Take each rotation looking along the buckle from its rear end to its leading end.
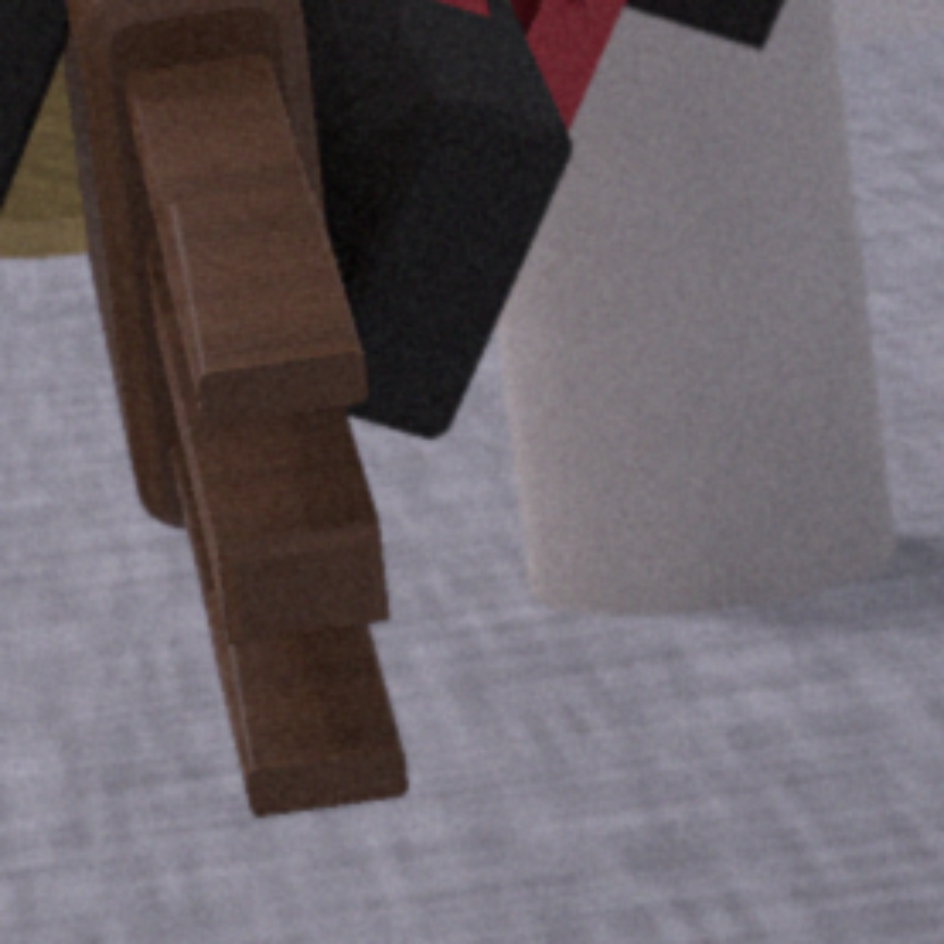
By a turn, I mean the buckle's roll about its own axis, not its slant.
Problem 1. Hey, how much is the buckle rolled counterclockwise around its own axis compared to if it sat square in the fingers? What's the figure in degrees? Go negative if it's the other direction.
-27

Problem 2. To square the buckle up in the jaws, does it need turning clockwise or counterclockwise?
Counterclockwise
